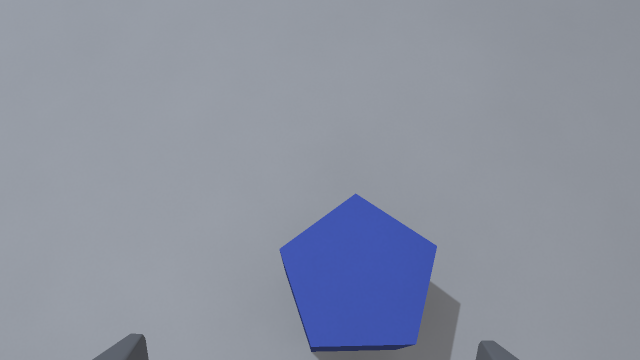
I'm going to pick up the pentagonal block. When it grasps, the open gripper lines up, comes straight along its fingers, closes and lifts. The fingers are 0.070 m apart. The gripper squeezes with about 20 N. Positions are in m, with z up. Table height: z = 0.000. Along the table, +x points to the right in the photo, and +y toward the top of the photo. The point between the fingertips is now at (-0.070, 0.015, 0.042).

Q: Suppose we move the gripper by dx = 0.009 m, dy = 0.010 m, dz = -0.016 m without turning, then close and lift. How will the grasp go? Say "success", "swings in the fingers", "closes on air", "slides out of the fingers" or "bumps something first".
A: success

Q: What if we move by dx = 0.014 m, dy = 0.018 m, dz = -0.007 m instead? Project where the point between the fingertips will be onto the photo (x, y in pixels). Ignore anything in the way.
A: (369, 282)

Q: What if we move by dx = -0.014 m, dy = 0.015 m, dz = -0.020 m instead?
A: (259, 300)

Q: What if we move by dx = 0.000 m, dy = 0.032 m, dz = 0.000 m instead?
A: (314, 215)

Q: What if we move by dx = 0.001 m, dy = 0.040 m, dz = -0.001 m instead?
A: (317, 185)

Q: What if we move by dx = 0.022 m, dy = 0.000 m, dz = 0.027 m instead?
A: (445, 355)
